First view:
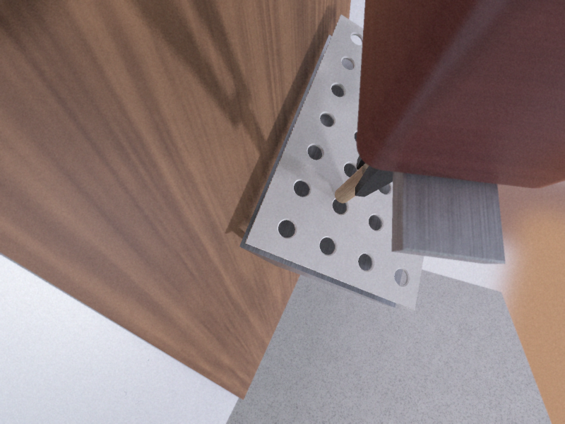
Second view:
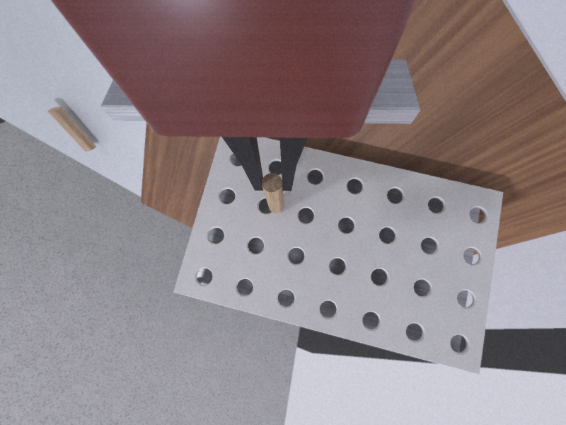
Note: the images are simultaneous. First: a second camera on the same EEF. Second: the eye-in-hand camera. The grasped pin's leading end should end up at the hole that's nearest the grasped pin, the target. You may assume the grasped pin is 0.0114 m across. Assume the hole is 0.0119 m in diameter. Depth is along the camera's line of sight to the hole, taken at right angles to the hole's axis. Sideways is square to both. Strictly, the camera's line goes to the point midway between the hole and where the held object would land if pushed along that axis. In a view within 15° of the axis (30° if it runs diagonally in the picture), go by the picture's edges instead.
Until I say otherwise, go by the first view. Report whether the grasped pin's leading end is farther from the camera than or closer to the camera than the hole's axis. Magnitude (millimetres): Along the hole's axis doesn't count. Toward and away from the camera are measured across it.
4.8 mm farther

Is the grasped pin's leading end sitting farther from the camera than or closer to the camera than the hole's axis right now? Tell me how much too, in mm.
4.8 mm farther

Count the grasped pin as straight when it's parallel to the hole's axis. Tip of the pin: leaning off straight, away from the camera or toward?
Away

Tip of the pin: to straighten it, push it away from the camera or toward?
Toward

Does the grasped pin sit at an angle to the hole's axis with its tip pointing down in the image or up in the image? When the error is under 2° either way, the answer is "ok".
Down

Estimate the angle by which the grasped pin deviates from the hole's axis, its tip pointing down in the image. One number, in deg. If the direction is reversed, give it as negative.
4

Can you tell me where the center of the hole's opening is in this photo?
(340, 205)

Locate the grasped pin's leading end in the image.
(342, 195)

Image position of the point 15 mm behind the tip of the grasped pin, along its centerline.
(351, 188)

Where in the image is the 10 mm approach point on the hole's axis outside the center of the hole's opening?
(348, 202)

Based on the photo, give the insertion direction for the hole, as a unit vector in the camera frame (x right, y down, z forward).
[-0.25, 0.19, 0.95]

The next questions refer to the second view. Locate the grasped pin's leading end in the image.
(276, 206)

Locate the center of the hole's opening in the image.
(266, 205)

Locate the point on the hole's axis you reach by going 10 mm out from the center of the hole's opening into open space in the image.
(264, 203)

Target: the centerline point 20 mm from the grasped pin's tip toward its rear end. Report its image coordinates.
(274, 196)

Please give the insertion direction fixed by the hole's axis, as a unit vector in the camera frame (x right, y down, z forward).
[0.02, 0.12, 0.99]

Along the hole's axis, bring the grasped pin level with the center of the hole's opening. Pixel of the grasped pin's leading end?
(276, 206)

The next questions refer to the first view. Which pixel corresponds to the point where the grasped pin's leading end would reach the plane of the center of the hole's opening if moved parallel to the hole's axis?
(341, 195)

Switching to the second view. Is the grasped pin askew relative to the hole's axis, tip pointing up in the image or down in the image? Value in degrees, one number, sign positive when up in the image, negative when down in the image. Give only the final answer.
-8

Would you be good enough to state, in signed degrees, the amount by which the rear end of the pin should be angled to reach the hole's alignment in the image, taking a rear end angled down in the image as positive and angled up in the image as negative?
+8°
